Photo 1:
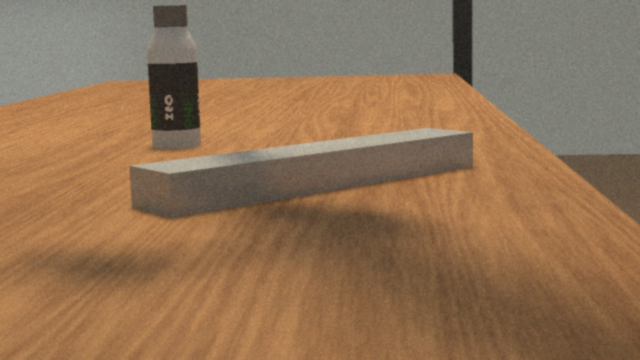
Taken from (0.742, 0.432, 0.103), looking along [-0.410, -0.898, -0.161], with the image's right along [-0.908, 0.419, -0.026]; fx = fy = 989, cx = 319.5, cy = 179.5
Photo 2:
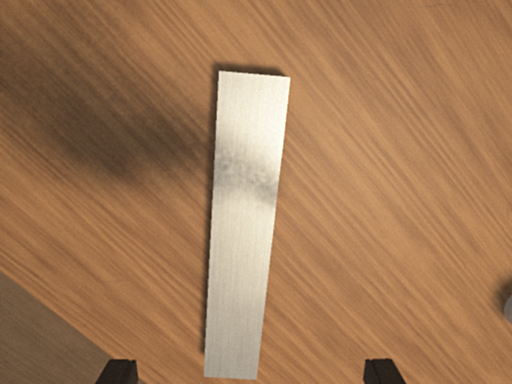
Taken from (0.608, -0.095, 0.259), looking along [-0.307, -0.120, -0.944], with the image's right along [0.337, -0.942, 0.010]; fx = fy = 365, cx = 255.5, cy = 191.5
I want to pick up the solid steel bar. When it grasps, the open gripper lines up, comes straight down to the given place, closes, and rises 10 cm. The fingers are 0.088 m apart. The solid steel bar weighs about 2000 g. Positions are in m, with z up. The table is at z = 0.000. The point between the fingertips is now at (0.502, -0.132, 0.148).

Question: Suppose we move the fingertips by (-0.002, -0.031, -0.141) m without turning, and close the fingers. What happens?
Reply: A finger hits the solid steel bar on the way in.

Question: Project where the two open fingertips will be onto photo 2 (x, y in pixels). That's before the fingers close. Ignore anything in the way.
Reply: (231, 236) and (345, 236)

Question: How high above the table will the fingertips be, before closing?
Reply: 0.007 m
